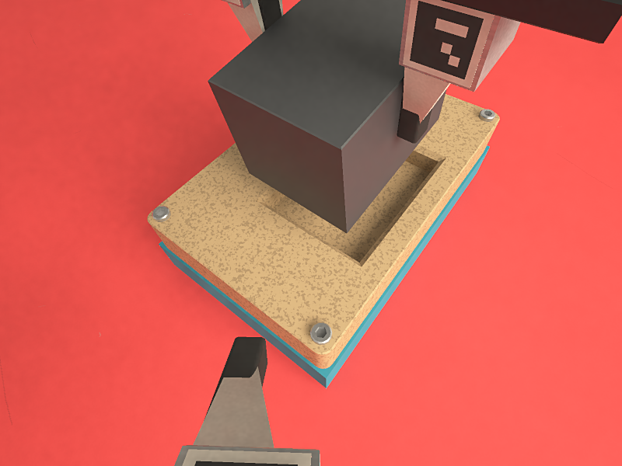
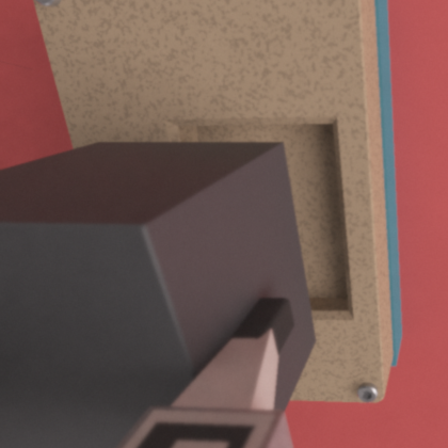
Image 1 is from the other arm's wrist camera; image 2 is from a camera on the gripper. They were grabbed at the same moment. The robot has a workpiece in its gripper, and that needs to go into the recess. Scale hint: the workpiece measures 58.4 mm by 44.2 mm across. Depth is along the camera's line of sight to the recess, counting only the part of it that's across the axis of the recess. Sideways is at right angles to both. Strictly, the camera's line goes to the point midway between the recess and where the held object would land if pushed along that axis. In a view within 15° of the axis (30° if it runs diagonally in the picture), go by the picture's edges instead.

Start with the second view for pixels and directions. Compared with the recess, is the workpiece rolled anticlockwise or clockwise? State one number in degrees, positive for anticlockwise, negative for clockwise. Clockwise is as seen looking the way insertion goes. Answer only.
-0.9

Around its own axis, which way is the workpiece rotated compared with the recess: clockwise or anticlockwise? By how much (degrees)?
clockwise, 0.9 degrees

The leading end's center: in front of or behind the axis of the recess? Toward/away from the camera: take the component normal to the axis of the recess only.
behind

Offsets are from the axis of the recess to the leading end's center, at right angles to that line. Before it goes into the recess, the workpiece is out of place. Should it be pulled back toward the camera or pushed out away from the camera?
Pulled back

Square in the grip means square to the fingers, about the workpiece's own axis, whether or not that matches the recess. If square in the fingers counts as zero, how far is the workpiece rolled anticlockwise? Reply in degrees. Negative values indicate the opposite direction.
-0.9

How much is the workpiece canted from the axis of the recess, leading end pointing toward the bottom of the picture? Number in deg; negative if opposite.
-6.0

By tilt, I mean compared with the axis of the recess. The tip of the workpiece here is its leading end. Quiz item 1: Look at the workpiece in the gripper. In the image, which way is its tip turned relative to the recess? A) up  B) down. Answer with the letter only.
A
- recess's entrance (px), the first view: [353, 178]
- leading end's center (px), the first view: [344, 146]
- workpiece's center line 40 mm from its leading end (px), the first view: [338, 48]
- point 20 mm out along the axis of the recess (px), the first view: [356, 140]
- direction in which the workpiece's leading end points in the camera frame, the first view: [0.13, 0.46, 0.88]
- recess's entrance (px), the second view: [264, 226]
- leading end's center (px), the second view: [219, 250]
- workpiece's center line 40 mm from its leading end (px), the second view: [74, 381]
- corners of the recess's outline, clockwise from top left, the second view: [172, 126], [330, 123], [347, 314], [209, 312]
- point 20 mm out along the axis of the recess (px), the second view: [225, 254]
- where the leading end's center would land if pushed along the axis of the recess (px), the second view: [250, 229]
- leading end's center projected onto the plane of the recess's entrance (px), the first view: [342, 175]

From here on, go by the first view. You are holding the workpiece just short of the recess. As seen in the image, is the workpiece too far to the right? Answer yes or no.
No

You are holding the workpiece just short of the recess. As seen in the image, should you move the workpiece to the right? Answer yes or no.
Yes

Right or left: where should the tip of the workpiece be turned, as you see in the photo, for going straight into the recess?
left
